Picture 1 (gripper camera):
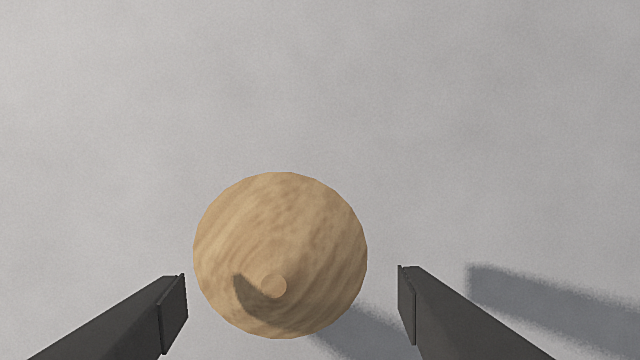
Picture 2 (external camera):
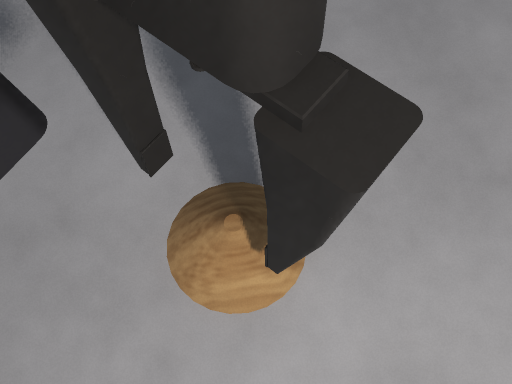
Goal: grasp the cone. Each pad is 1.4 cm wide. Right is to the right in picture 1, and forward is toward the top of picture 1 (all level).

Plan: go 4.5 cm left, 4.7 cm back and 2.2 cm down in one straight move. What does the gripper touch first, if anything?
Nothing
